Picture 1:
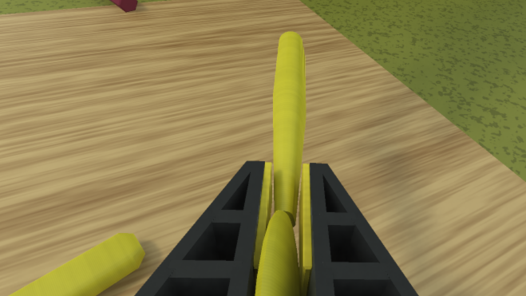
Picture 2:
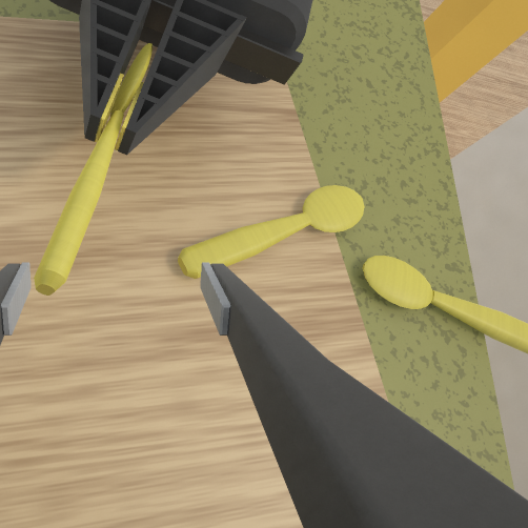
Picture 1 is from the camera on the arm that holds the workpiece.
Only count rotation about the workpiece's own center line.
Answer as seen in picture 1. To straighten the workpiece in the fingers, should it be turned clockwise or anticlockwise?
Clockwise
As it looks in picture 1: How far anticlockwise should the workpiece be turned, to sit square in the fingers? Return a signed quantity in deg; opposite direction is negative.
-12.9
